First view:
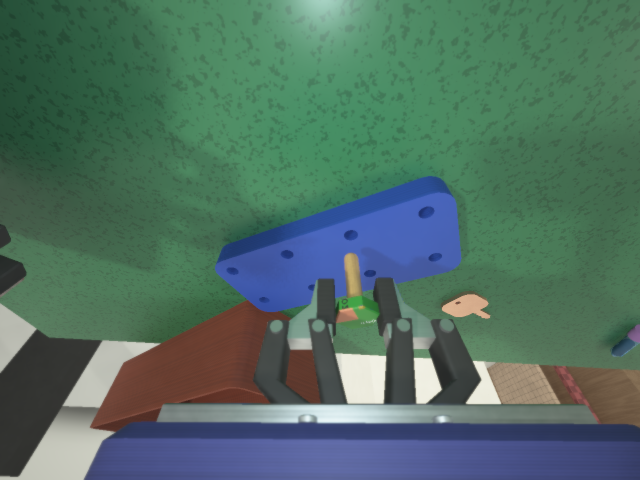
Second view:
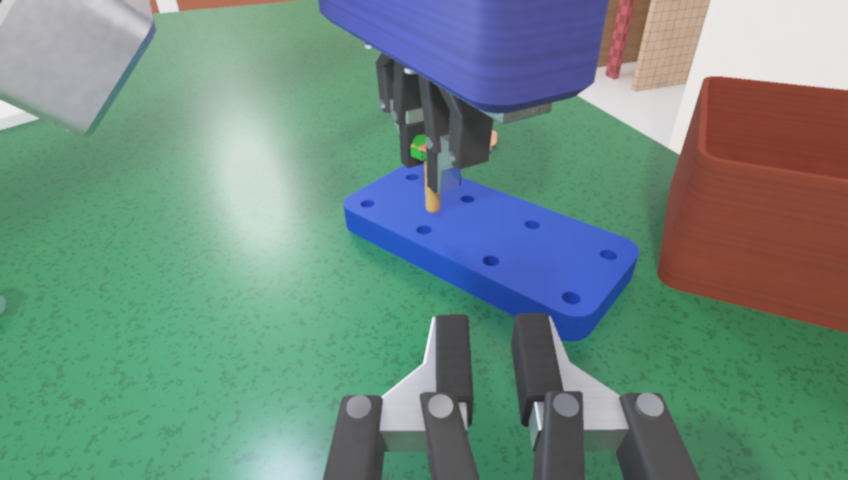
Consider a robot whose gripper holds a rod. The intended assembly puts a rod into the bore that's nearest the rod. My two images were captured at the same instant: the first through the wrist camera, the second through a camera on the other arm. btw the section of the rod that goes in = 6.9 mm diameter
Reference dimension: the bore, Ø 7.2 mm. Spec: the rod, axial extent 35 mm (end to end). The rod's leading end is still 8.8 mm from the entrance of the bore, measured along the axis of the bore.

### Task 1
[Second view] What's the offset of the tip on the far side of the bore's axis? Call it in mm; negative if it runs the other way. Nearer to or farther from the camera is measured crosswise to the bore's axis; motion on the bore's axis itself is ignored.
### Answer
1.7

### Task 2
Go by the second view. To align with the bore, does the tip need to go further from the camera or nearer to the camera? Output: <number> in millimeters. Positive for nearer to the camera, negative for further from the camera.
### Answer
1.7
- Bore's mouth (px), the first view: (350, 235)
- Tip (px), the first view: (350, 254)
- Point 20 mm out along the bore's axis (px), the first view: (354, 266)
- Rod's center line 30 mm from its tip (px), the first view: (356, 308)
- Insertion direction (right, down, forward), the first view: [0.01, -0.71, 0.71]
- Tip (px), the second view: (433, 211)
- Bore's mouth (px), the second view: (423, 229)
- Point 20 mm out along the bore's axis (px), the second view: (423, 192)
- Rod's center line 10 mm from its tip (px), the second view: (433, 192)
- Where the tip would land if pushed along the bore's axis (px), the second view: (433, 227)
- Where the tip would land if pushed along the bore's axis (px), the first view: (349, 241)

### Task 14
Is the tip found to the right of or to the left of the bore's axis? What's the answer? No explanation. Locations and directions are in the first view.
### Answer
Left

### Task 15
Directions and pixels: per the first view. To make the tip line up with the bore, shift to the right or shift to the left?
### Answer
Right
